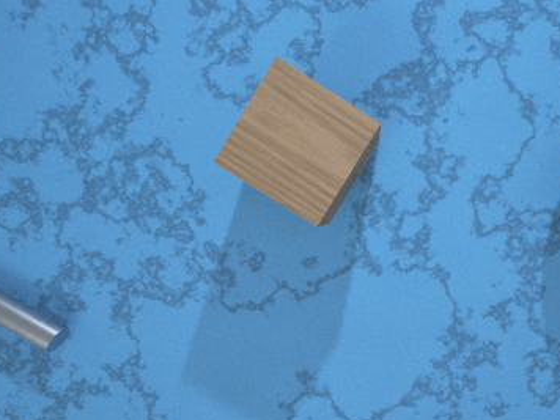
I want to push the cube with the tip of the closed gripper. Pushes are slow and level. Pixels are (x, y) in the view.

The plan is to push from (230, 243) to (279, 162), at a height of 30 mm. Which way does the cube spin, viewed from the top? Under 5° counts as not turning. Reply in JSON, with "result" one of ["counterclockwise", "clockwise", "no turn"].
{"result": "clockwise"}

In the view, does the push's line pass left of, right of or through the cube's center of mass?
Left of it

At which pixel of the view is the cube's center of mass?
(305, 150)

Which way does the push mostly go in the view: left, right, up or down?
up
